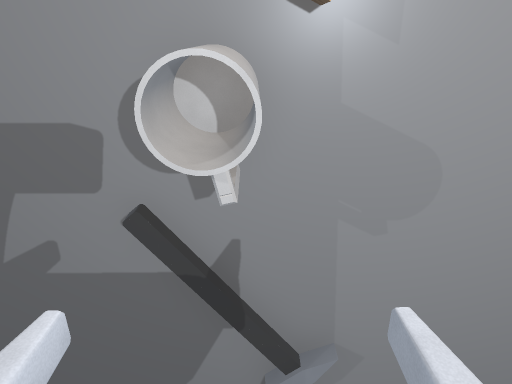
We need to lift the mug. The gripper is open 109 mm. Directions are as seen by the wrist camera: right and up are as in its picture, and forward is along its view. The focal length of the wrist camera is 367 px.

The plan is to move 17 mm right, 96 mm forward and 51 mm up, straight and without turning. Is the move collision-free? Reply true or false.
true

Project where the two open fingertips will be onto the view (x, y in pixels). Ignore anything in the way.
[178, 182] and [359, 181]

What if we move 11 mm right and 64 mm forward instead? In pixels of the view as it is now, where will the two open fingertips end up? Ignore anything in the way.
[153, 280] and [365, 278]

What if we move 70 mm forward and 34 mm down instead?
[135, 341] and [341, 339]

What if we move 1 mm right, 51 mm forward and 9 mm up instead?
[124, 268] and [352, 266]

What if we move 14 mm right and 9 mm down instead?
[110, 353] and [431, 349]

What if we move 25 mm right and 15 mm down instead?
[142, 369] and [463, 365]

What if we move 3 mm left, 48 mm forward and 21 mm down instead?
[114, 333] and [347, 331]
